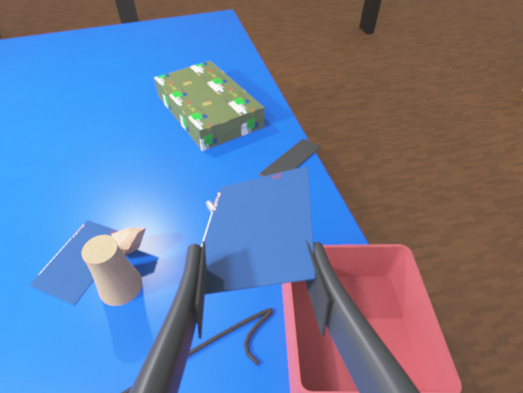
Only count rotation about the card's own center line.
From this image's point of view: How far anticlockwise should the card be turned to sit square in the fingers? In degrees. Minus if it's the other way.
-20

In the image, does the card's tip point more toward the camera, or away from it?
Away

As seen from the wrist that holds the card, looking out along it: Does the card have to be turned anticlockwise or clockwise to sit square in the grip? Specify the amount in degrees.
Clockwise, 20°

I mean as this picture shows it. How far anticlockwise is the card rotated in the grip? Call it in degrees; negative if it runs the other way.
20

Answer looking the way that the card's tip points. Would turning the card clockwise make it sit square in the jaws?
Yes
